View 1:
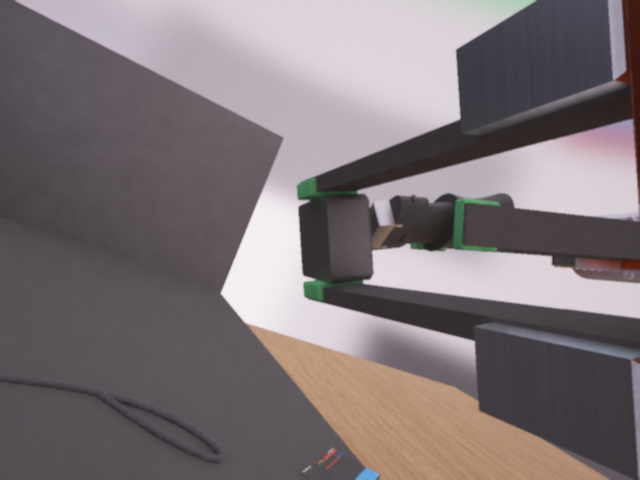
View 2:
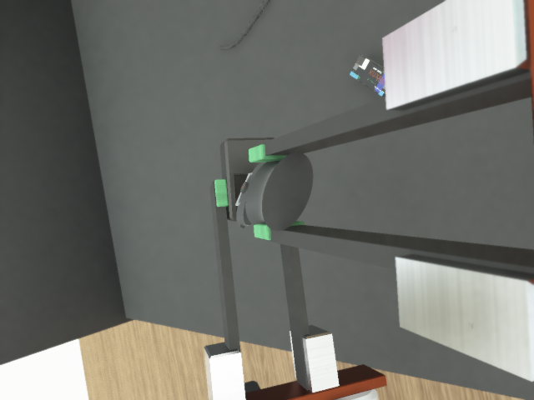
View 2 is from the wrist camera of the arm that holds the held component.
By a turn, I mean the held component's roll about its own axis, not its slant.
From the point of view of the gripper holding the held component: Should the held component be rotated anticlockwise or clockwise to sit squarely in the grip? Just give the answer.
anticlockwise
